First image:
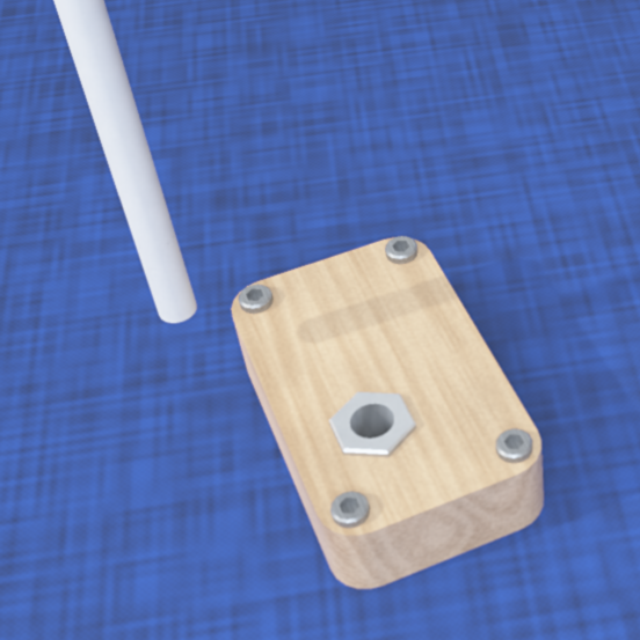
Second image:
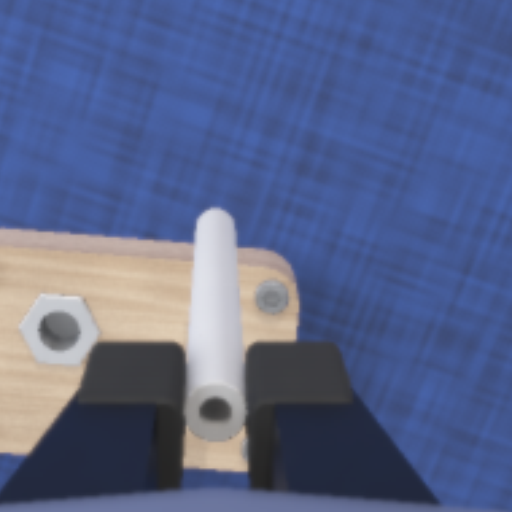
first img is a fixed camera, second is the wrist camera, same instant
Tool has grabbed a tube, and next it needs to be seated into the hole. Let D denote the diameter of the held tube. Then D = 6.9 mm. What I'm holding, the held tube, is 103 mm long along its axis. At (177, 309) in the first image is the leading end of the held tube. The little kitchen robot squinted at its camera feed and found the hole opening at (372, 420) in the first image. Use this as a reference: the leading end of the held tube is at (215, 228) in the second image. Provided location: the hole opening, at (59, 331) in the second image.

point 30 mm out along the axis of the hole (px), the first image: (351, 308)
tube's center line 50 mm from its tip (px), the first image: (107, 90)
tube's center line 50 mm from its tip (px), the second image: (215, 294)
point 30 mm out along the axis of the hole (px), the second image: (37, 377)
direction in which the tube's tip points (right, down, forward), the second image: [0.00, -0.30, 0.95]
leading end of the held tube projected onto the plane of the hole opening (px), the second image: (216, 212)
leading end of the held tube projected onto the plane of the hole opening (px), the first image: (194, 362)
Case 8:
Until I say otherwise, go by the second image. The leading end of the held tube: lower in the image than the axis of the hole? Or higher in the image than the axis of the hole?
higher
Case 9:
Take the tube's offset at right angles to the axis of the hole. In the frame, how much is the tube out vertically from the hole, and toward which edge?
23 mm, toward the top edge
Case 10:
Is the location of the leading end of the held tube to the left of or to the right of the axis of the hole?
right
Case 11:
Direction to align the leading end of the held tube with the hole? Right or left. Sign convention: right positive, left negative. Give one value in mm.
-31
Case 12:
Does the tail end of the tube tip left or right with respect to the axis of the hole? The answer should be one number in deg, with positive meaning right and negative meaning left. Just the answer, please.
1
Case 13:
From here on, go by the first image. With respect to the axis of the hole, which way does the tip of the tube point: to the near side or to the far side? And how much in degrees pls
near side, 1°
